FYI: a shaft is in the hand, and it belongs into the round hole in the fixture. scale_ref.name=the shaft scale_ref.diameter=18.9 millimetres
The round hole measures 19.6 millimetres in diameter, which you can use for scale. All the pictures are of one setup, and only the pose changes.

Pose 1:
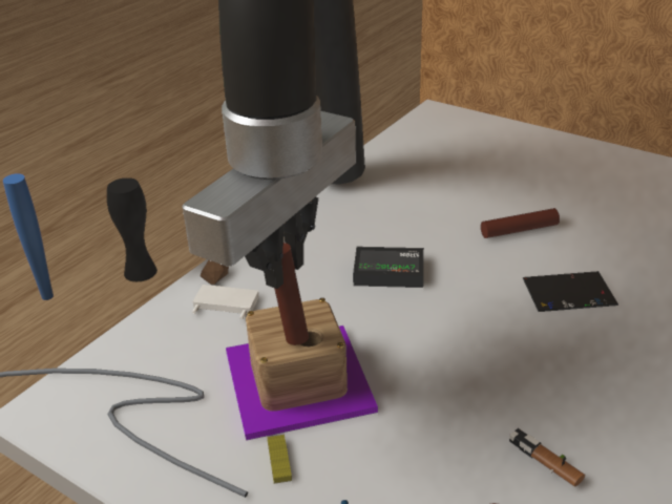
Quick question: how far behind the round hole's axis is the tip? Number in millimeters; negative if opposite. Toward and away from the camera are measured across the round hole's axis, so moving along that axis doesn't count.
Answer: -4.3
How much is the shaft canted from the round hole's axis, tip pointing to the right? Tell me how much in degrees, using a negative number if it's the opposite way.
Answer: 6
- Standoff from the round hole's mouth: 4.0 mm

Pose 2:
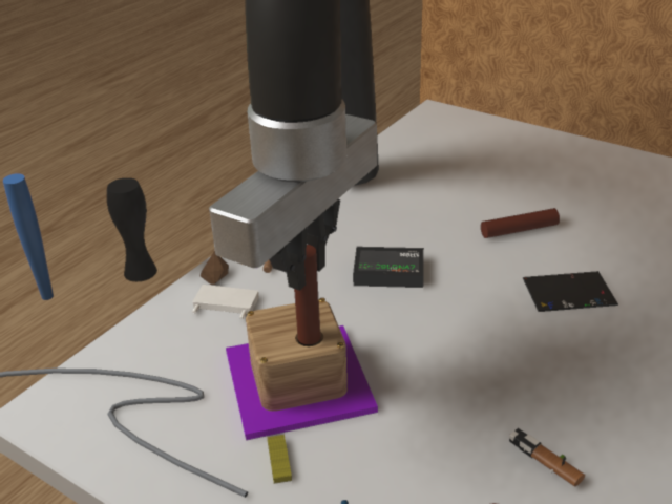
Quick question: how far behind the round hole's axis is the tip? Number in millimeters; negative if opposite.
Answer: 0.3
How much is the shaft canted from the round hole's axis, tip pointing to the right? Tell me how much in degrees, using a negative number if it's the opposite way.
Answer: 0
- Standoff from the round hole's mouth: 0.2 mm

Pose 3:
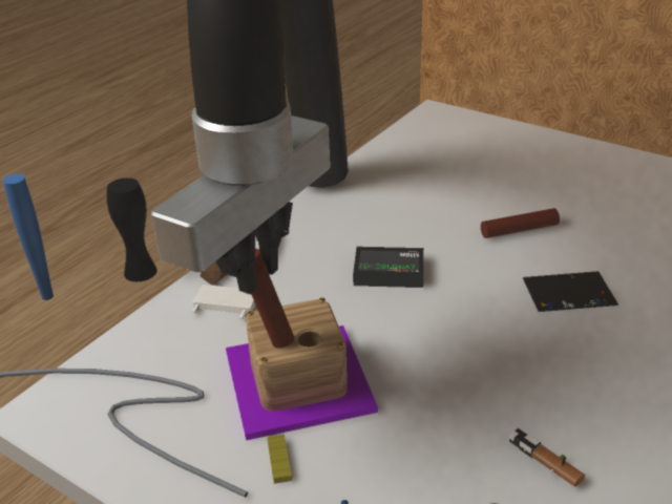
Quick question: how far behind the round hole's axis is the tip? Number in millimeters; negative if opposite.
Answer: -4.2
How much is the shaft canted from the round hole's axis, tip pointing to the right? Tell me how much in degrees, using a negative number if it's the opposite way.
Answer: 14
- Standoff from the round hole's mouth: 2.6 mm

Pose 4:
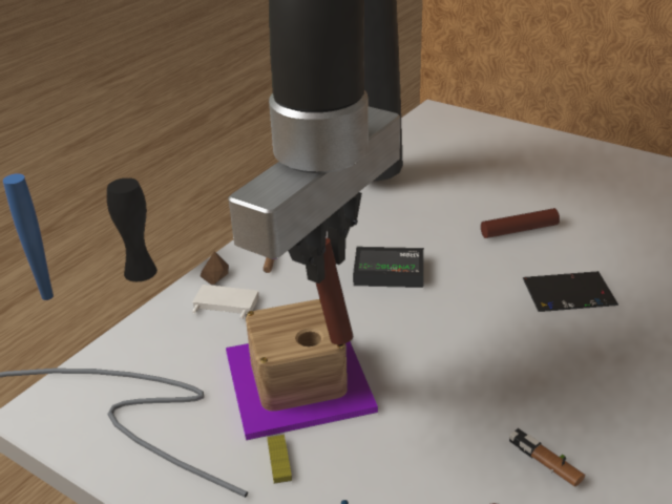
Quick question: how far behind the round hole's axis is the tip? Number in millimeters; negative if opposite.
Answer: -13.7
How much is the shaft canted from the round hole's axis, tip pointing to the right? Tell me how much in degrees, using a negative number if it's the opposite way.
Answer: 10
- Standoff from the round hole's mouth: 8.8 mm

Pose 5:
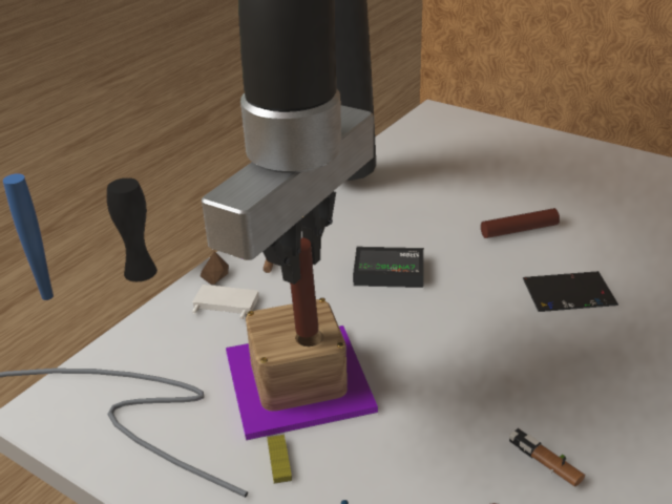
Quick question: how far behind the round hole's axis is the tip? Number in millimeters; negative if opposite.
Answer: -1.9
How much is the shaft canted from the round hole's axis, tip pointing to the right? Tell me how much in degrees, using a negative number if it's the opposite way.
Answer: 2
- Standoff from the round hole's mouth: 10.0 mm

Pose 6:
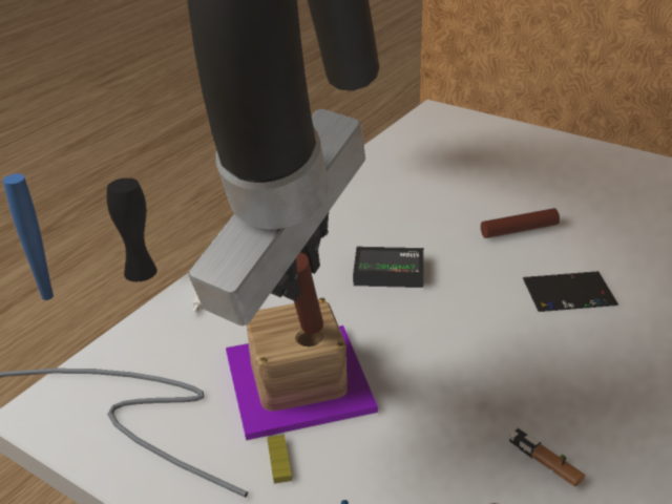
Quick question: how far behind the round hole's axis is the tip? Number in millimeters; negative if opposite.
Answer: 5.9
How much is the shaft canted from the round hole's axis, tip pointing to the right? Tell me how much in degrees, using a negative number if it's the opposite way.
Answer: 6
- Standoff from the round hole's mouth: 9.0 mm

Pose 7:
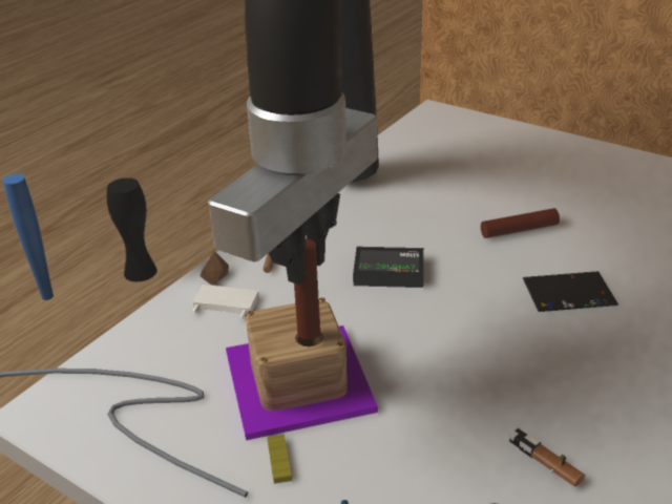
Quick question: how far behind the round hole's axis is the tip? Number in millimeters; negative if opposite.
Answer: 0.0
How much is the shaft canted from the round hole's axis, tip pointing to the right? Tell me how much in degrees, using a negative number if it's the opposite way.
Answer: 0
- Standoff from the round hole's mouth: 5.6 mm

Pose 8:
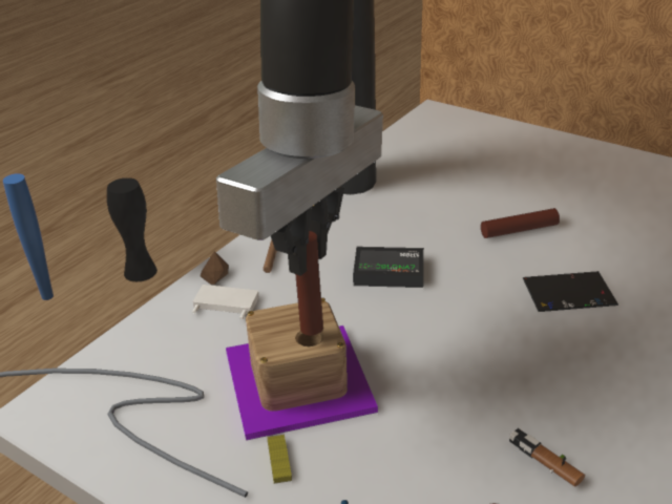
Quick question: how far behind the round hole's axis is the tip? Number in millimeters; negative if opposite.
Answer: -1.9
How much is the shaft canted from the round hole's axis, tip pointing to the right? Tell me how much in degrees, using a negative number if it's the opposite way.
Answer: 1
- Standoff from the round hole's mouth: 10.8 mm
